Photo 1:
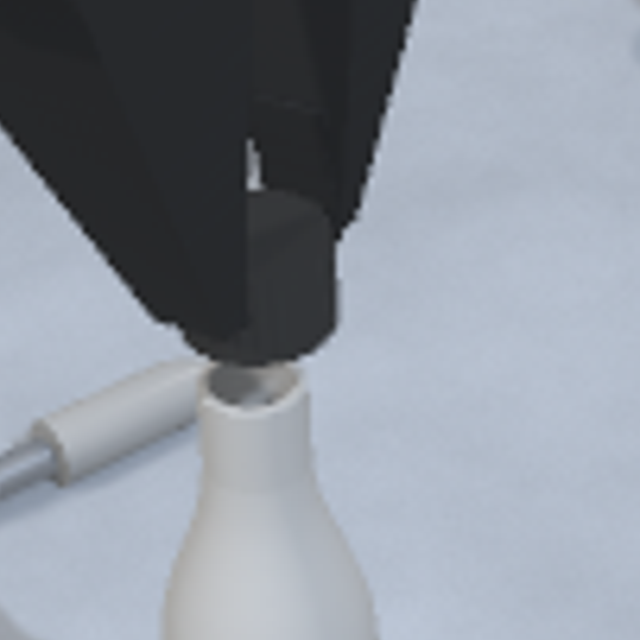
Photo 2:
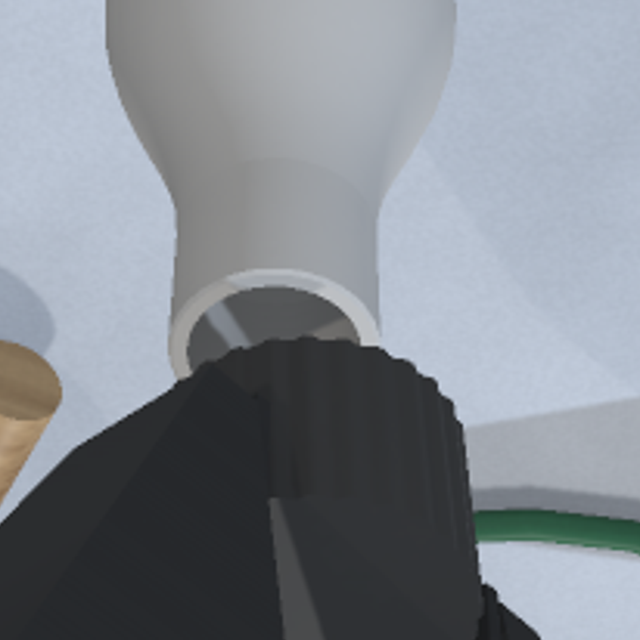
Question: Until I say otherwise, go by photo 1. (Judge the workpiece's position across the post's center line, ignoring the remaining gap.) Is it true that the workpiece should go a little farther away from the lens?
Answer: Yes

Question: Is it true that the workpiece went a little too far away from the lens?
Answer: No

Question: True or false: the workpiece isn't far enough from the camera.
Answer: True

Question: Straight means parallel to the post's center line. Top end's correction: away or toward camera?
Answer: away

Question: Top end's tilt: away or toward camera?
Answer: toward

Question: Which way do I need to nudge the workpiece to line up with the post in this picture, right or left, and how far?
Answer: Left, 1.2 mm

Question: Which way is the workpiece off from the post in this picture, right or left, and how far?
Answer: Right, 1.2 mm
